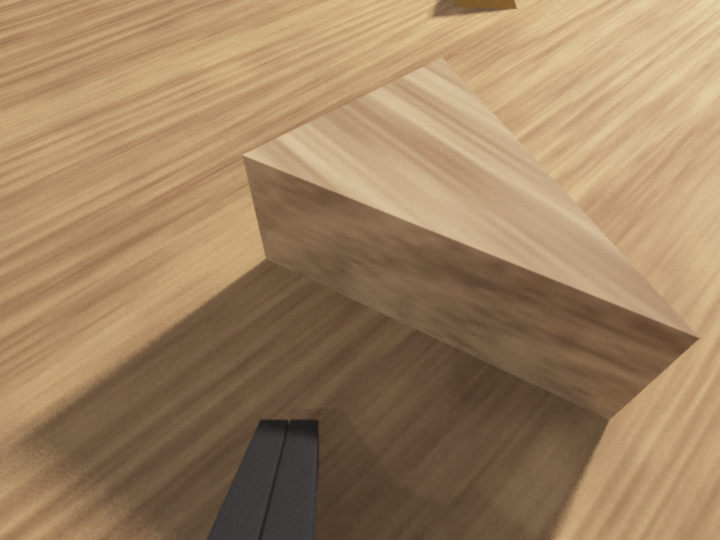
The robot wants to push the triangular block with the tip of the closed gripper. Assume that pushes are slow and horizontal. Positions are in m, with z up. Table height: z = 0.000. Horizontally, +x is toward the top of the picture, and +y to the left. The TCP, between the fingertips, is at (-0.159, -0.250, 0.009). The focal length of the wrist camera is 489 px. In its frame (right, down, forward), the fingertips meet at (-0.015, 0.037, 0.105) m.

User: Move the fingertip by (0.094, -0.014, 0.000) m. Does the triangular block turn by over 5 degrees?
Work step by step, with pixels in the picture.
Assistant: The push goes from (289, 440) to (356, 156).
In the picture, it goes mostly up.
The center of mass is at (429, 217). Projected to the push's height, it's at (424, 244).
The push's line passes left of the center of mass.
Pushing up, left of the center of mass, turns it clockwise.
Answer: Yes.

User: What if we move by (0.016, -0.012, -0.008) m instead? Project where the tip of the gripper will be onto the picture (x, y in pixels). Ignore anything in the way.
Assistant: (345, 387)

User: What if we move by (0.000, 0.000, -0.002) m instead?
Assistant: (290, 442)
